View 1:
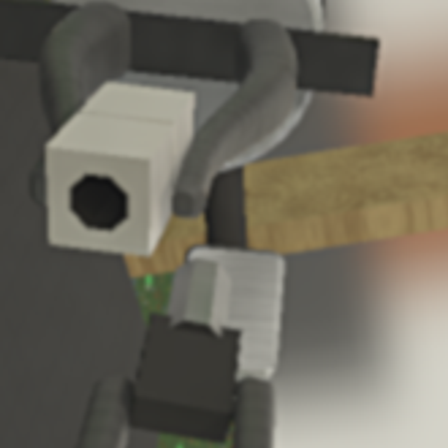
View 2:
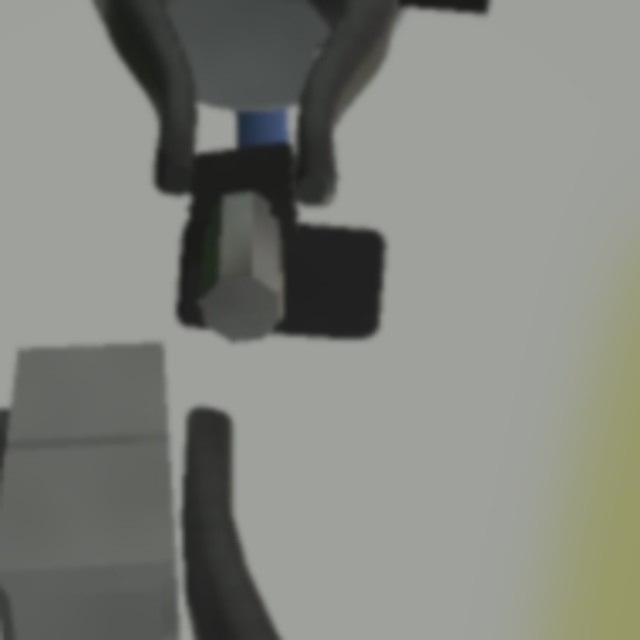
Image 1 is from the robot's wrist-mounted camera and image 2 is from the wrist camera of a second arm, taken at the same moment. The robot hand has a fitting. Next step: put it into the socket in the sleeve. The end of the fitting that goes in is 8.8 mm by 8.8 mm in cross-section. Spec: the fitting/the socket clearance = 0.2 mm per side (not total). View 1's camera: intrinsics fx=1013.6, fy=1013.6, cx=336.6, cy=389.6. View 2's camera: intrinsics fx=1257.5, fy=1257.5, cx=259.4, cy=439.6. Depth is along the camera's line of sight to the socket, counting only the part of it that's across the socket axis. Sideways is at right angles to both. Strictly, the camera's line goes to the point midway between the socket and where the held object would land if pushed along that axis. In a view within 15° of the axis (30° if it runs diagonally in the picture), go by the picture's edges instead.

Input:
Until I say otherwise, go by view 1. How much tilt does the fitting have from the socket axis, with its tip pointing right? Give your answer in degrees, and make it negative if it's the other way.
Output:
-6
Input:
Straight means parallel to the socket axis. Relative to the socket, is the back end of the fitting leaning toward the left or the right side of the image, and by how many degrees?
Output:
Toward the right side, 6 degrees
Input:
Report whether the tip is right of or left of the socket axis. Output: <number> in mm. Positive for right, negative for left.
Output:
19.8
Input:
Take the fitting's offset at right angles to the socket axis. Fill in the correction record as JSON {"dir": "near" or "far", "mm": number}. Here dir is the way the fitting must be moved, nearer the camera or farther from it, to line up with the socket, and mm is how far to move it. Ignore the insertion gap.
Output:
{"dir": "near", "mm": 3.0}
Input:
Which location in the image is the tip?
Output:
[202, 282]
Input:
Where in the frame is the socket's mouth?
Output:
[99, 202]
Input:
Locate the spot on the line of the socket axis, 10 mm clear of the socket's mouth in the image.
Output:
[81, 227]
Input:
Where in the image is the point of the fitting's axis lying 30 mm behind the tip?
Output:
[185, 386]
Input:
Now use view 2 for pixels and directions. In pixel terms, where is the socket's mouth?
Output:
[96, 405]
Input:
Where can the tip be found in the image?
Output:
[241, 309]
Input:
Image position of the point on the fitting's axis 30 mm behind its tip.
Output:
[244, 189]
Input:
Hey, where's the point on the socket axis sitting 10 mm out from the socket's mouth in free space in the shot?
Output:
[97, 360]
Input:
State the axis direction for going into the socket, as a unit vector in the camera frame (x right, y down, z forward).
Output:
[0.09, 0.57, -0.82]
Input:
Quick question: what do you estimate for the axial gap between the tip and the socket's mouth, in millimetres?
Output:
1.4 mm
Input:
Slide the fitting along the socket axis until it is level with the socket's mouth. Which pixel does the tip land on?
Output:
[242, 316]
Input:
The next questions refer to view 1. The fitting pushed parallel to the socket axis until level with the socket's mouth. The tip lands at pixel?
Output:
[203, 278]
